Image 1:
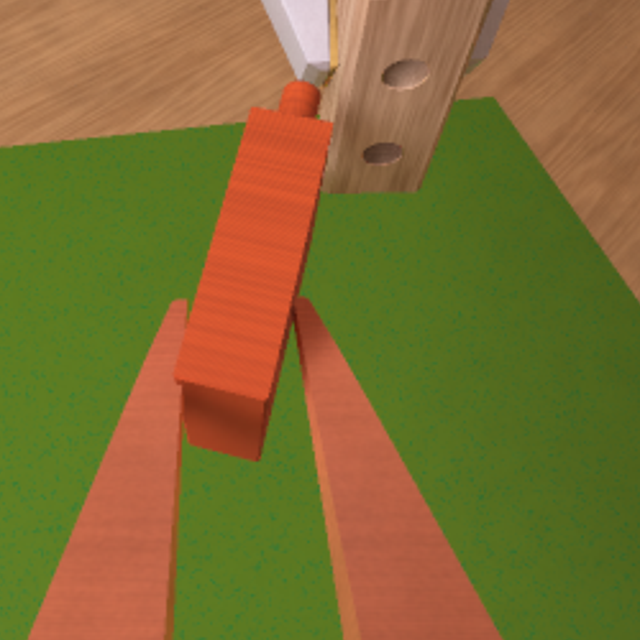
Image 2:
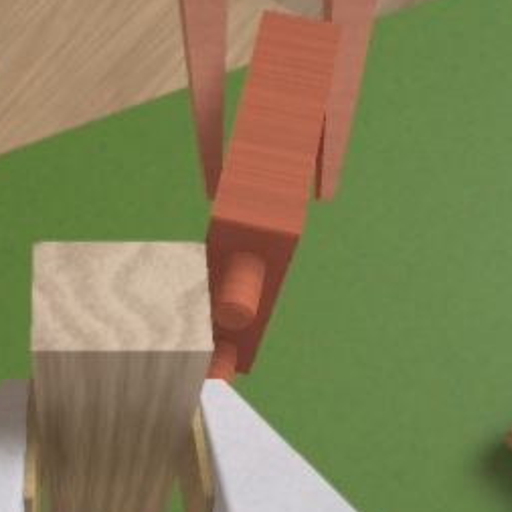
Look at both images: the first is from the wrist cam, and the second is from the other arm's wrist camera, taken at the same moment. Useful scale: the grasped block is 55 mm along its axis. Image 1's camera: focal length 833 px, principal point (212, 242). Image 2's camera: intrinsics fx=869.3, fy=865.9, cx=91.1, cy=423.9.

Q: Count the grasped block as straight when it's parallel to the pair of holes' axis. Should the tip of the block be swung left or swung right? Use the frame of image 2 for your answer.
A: It should be swung right.
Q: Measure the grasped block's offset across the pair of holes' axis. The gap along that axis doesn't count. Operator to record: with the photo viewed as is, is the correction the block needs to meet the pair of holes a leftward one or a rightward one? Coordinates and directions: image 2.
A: Leftward
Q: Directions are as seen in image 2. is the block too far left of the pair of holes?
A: no
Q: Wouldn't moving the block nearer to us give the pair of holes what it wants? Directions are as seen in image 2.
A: Yes
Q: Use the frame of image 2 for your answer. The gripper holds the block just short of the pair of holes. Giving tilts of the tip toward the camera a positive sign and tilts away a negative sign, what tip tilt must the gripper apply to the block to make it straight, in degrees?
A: -3°
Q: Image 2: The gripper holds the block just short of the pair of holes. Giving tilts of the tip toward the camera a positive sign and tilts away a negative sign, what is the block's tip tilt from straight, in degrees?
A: +3°
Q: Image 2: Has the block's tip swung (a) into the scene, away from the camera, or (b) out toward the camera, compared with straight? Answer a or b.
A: b
